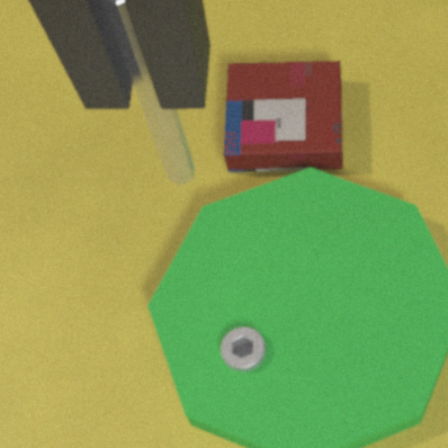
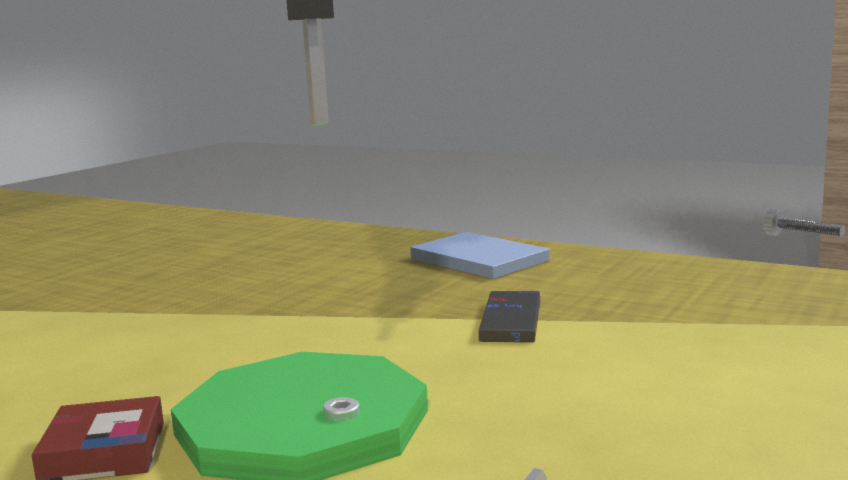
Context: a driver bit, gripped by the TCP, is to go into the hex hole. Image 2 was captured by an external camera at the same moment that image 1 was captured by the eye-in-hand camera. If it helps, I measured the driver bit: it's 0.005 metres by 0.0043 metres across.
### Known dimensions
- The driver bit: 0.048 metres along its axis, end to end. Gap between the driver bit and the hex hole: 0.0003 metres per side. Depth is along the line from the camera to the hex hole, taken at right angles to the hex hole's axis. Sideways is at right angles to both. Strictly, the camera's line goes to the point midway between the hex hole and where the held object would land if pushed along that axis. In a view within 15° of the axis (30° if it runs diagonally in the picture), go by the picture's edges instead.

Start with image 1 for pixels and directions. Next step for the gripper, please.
It's lined up and straight, so guide it straight in.
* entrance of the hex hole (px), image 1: (242, 346)
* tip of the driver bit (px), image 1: (181, 173)
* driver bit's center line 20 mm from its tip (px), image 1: (159, 108)
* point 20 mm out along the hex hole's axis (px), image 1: (231, 315)
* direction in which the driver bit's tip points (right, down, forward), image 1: [-0.01, 0.46, 0.89]
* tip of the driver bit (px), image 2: (319, 124)
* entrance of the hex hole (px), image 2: (340, 404)
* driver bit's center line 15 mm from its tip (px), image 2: (315, 69)
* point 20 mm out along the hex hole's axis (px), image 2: (336, 341)
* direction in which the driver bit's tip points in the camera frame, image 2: [0.05, 0.97, 0.24]
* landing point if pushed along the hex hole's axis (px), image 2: (340, 404)
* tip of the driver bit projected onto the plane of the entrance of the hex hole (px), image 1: (241, 346)
